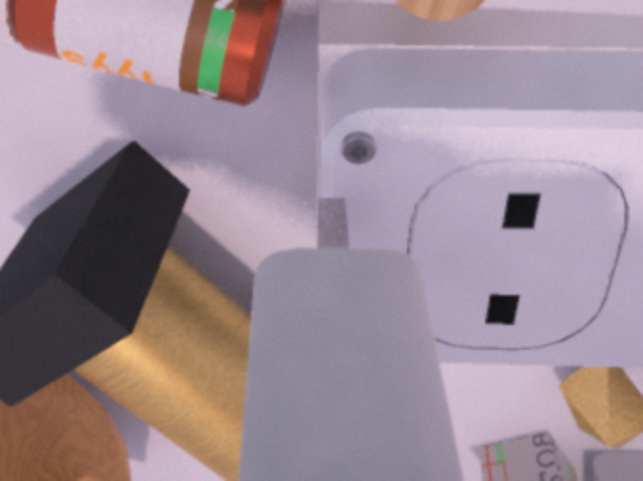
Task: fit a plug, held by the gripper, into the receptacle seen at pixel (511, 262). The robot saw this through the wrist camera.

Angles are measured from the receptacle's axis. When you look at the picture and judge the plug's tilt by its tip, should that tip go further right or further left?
The tip should go further right.
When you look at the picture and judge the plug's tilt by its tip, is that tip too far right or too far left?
The tip is too far left.
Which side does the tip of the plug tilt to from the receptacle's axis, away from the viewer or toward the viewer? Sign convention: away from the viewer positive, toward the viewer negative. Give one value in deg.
-1
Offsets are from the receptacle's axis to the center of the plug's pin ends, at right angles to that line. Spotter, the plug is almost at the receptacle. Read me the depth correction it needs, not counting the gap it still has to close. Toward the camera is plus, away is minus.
-9 mm
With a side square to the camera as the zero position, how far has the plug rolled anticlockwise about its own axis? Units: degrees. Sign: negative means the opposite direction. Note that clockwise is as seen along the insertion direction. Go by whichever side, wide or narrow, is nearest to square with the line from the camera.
-3
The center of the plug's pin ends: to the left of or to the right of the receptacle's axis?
left
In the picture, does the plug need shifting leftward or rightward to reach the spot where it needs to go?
It needs shifting rightward.
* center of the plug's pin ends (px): (329, 264)
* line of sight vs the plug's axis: 47°
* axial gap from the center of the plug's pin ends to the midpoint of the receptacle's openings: 4 mm
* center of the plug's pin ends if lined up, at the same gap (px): (517, 281)
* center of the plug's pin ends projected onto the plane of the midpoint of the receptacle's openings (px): (329, 246)
